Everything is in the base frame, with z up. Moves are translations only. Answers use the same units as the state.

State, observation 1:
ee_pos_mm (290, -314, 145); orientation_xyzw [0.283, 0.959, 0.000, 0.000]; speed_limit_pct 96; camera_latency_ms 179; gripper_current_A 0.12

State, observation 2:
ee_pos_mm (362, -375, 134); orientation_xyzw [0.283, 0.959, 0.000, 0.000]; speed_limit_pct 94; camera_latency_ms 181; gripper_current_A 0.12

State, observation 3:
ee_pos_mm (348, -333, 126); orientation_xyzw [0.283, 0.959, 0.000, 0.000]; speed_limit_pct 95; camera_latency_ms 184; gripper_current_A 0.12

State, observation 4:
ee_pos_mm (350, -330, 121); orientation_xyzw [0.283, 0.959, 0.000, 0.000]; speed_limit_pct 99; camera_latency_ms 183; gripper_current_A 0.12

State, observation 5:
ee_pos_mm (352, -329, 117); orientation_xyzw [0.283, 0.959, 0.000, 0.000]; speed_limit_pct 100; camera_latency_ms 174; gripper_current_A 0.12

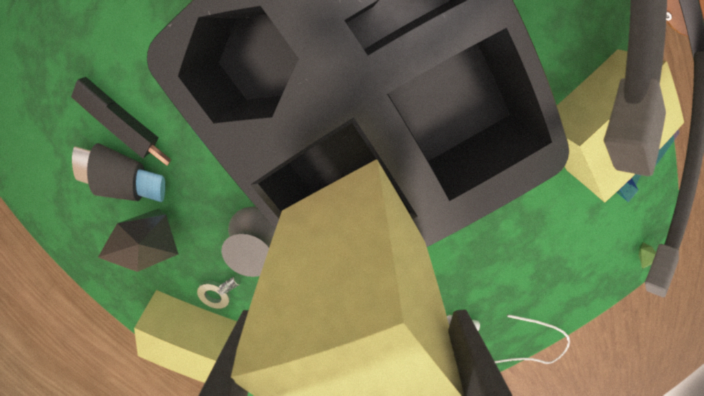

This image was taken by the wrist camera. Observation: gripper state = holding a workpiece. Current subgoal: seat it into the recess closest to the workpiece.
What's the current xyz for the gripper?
(352, -329, 117)
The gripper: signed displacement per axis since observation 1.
(62, -15, -28)
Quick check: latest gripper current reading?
0.12 A
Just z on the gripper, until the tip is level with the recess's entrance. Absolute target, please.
(352, -329, 116)
